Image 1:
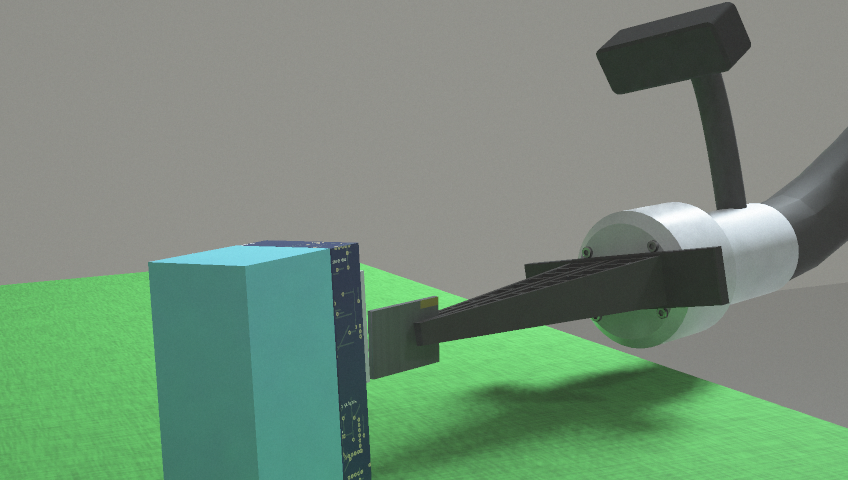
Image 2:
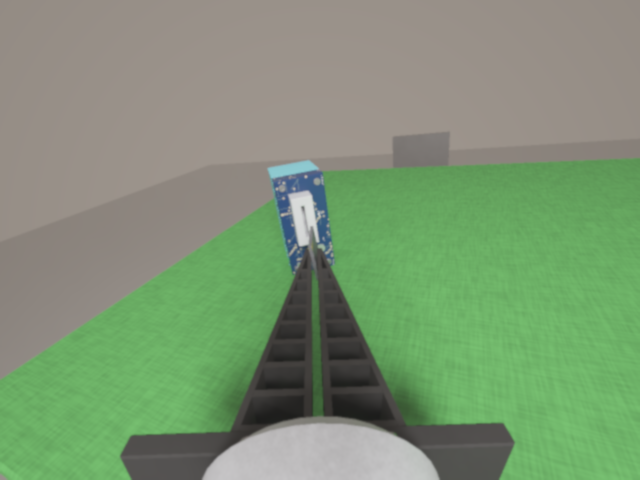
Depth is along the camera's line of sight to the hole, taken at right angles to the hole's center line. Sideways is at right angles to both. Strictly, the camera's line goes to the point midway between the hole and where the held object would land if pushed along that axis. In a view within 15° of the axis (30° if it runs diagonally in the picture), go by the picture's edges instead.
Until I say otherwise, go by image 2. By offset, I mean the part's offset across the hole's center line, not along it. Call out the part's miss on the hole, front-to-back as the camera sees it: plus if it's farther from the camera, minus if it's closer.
+10.3 mm

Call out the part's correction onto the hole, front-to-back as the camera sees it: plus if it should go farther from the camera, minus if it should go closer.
-10.3 mm

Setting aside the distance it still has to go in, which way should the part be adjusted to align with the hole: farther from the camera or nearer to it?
Nearer

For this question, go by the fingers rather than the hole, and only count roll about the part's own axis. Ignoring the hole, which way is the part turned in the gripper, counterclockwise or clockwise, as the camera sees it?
It's turned counterclockwise in the gripper.

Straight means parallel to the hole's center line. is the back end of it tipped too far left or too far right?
left

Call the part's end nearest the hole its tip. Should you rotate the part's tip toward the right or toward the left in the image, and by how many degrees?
Toward the left, 12°

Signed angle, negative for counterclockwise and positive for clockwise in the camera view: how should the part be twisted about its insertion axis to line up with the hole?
4°

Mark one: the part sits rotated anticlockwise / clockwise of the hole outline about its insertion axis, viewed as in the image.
anticlockwise
